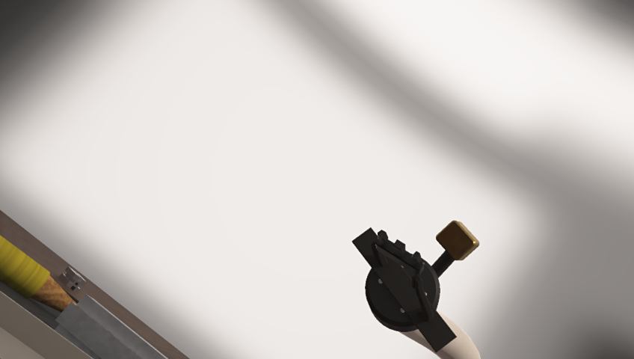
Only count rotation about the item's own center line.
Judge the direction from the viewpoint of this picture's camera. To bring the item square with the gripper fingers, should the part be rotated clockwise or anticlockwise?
clockwise
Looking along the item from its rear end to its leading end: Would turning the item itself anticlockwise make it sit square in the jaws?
yes
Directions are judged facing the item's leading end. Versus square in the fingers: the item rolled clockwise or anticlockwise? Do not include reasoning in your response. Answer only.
anticlockwise
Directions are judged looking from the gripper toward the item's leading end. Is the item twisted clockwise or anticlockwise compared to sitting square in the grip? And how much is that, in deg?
20 deg clockwise
